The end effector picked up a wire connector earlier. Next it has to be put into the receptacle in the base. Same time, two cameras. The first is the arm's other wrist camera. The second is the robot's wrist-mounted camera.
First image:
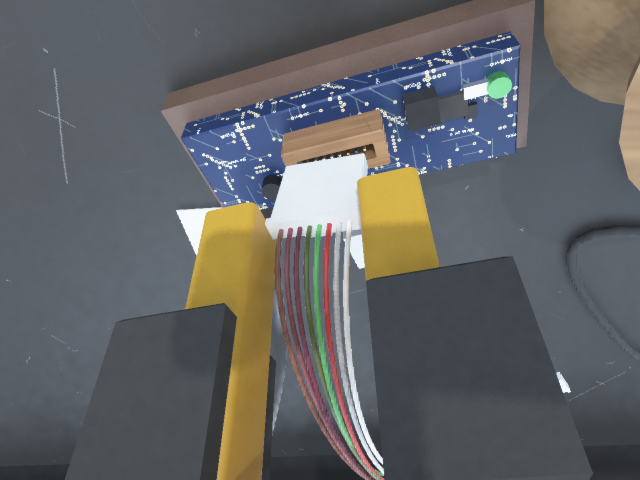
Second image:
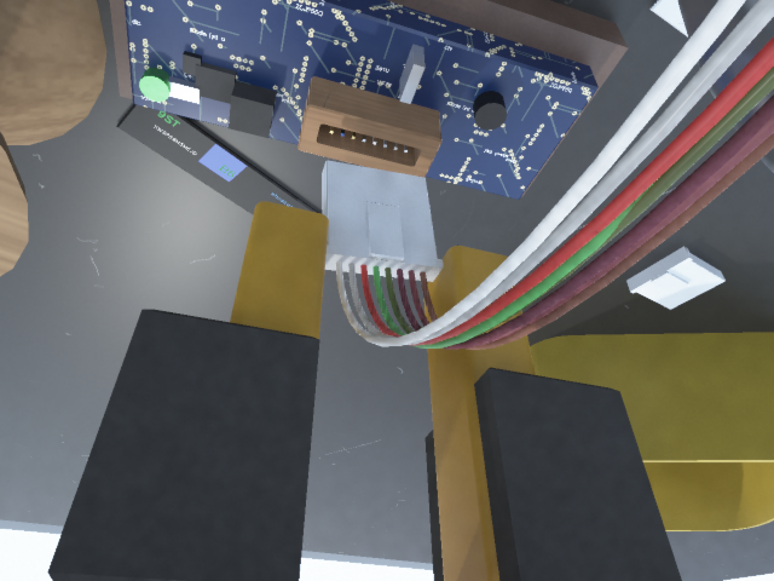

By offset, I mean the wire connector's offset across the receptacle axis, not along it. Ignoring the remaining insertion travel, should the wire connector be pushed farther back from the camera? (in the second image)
No.

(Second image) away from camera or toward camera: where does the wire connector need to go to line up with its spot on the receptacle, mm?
toward camera, 3.4 mm

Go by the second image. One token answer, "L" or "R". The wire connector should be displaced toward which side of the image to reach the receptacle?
L

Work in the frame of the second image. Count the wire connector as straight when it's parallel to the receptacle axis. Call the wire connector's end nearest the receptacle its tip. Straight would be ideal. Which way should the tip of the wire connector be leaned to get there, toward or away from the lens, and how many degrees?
Away from the lens, 5.4°

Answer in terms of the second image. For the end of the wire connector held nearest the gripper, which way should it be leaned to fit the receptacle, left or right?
left

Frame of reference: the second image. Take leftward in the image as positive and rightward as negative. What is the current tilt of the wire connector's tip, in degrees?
4.8°
